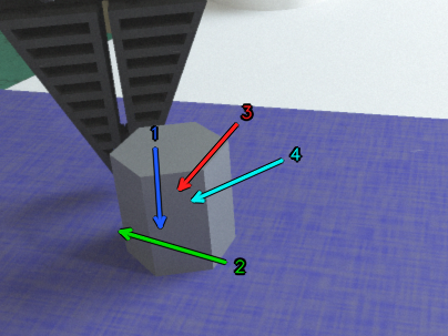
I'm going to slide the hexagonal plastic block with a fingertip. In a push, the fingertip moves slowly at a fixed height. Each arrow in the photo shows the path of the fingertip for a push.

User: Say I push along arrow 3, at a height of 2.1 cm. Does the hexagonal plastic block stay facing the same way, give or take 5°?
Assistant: Yes.
